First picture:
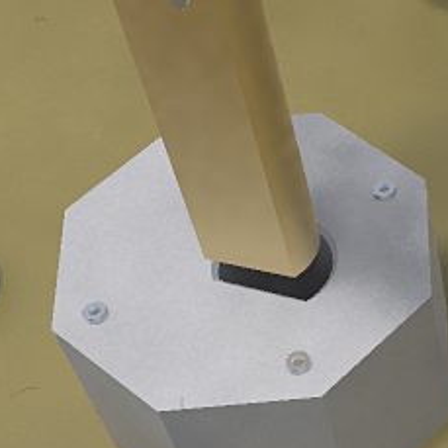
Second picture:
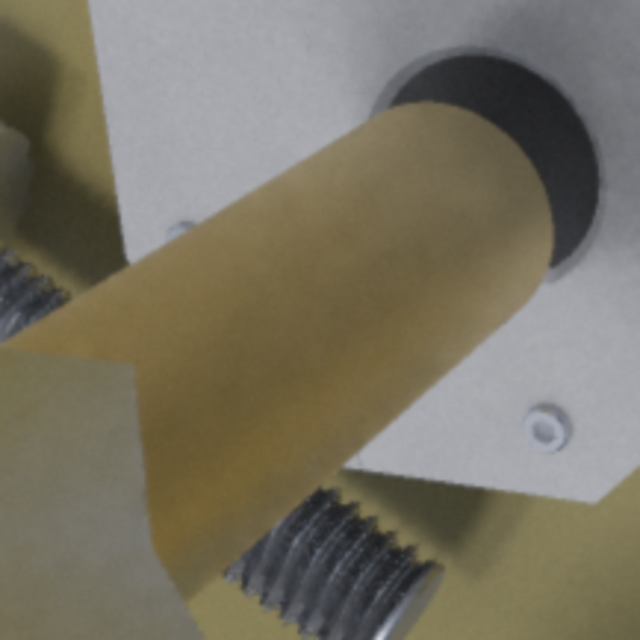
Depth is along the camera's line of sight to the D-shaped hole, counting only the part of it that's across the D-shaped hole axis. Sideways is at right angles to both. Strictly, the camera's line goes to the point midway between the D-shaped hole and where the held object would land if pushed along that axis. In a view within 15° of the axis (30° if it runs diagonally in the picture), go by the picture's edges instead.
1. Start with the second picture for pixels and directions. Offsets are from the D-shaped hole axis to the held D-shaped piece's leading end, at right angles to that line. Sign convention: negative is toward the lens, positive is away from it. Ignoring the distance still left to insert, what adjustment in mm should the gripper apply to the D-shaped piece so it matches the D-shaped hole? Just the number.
-1.6
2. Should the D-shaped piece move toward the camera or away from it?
toward
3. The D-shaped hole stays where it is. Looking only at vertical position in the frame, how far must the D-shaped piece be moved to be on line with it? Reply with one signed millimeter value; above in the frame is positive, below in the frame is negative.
+0.9 mm
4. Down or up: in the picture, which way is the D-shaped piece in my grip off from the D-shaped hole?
down
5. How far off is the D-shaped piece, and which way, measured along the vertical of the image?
0.9 mm toward the bottom
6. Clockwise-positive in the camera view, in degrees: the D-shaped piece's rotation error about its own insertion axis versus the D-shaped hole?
-2°
